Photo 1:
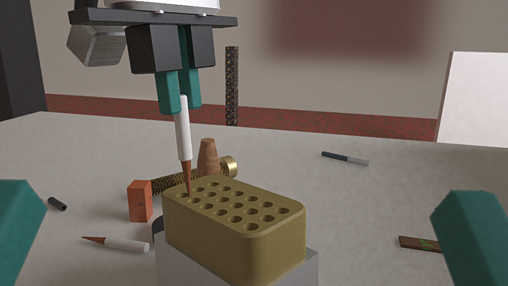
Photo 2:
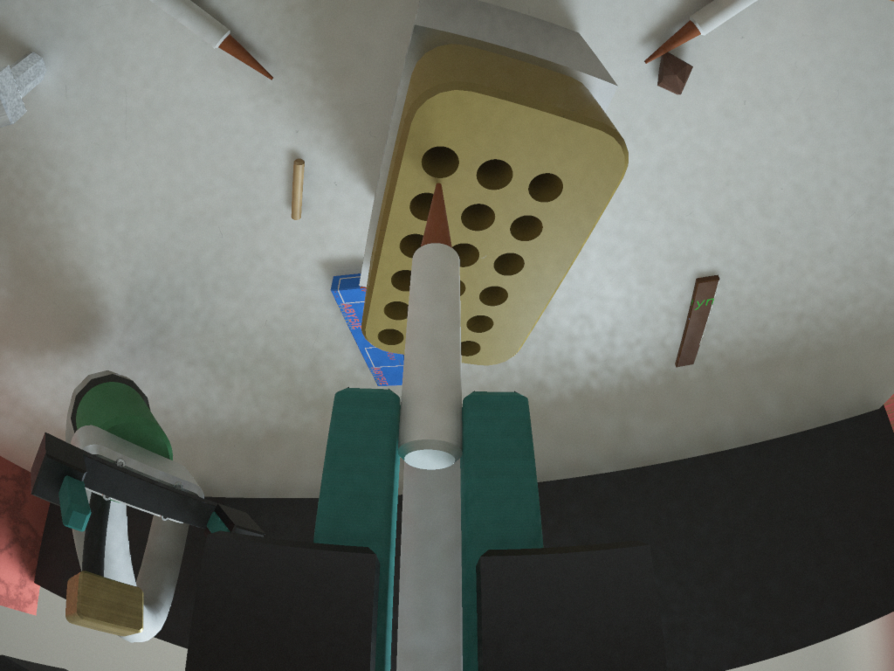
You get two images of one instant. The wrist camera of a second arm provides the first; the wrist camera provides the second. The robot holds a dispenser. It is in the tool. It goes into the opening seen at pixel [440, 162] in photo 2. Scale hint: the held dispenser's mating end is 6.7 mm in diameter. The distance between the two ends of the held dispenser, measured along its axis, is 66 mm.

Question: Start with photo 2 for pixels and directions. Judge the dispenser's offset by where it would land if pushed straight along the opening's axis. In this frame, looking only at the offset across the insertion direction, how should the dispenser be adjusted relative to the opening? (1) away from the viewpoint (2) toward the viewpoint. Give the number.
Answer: 2
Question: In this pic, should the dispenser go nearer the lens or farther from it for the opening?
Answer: Nearer
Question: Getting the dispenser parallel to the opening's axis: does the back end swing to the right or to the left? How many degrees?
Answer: Right, 1 deg
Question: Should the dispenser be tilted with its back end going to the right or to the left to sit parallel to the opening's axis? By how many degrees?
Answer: Right, 1 deg
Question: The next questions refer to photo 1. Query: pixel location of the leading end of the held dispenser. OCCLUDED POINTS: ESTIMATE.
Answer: (189,196)
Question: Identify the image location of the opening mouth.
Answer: (182,195)
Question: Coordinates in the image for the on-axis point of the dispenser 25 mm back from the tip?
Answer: (185,160)
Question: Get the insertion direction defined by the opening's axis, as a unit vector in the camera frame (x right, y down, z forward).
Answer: [0.03, 0.97, 0.26]
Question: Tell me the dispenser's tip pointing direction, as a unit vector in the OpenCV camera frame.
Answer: [0.04, 0.96, 0.27]
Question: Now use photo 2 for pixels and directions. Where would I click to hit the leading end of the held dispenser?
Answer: (438,185)
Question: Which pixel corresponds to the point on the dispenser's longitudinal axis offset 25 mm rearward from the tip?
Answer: (436,255)
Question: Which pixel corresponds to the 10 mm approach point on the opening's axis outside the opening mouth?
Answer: (440,186)
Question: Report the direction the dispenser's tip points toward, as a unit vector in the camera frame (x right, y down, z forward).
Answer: [0.01, -0.78, 0.63]
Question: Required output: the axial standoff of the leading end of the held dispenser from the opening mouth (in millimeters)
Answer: 0.2 mm
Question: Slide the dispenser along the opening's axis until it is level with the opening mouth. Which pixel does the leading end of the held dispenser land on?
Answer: (438,184)
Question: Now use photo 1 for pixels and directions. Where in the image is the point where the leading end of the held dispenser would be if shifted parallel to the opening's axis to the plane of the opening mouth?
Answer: (189,197)
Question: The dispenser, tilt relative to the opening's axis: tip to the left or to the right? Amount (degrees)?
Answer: Right, 1 deg
